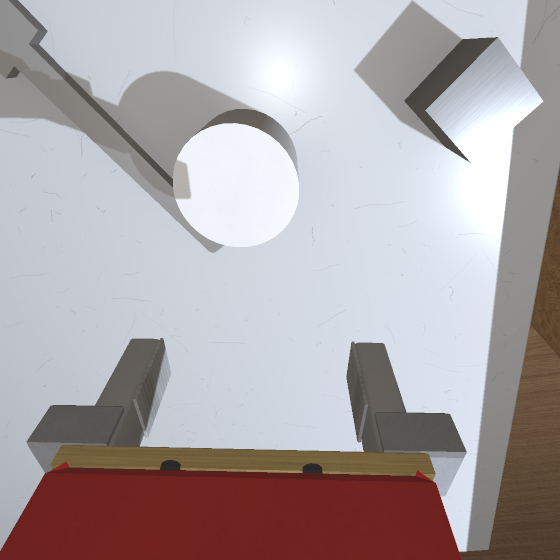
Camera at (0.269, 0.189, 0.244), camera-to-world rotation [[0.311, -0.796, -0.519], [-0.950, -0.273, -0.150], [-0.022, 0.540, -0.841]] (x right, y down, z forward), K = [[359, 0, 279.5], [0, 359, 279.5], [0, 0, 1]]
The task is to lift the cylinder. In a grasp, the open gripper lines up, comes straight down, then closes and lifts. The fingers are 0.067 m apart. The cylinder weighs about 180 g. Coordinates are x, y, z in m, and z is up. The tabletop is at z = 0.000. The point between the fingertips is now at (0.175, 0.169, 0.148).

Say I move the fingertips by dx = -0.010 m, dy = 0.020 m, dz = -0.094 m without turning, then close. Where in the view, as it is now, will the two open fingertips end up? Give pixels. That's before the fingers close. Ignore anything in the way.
(176, 246) and (288, 247)

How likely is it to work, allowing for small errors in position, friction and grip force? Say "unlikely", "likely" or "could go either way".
unlikely

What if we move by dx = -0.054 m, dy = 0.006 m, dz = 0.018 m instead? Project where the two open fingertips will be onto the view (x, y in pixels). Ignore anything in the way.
(120, 476) and (286, 480)

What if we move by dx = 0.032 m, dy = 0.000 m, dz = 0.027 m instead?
(157, 344) and (413, 349)

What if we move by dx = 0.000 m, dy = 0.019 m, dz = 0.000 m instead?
(115, 343) and (299, 346)

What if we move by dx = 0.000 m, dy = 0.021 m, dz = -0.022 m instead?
(131, 306) and (294, 309)

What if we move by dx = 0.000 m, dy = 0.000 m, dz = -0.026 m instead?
(184, 313) and (340, 316)

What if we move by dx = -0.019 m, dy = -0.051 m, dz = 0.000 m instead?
(282, 416) and (443, 420)

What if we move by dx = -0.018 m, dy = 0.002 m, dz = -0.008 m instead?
(162, 370) and (323, 373)

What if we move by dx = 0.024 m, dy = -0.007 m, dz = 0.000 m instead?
(197, 311) and (396, 315)
